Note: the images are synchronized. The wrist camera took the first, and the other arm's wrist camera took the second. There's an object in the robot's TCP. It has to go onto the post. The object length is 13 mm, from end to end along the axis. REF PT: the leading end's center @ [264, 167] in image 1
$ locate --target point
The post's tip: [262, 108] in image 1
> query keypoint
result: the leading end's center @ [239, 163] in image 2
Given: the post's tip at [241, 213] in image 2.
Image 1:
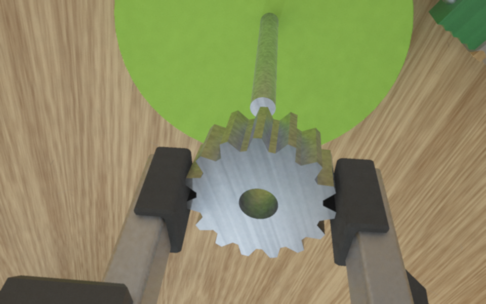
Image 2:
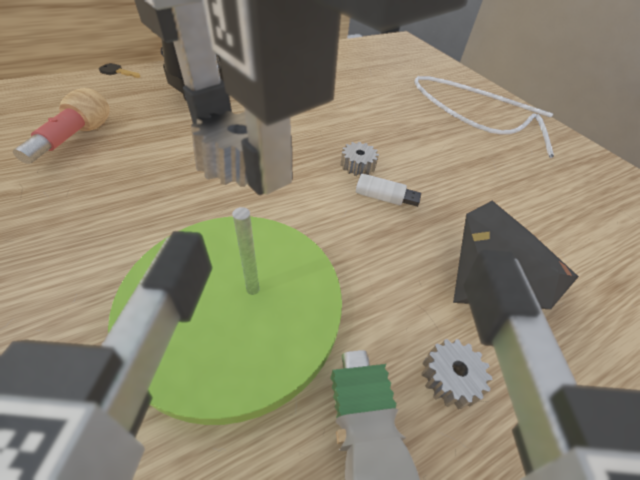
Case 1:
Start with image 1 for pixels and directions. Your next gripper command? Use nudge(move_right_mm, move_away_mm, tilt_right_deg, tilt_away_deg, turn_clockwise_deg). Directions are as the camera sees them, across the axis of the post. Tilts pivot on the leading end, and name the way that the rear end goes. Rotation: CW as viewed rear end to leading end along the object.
nudge(-1.3, 1.6, 3, 9, 0)
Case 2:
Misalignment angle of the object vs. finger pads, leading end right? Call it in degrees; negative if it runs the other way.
3.5
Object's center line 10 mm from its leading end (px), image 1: [259, 196]
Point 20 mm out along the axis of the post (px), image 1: [259, 157]
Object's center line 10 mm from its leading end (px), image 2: [239, 136]
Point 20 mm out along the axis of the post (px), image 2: [235, 174]
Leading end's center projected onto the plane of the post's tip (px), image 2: [246, 213]
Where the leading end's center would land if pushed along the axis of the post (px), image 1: [268, 103]
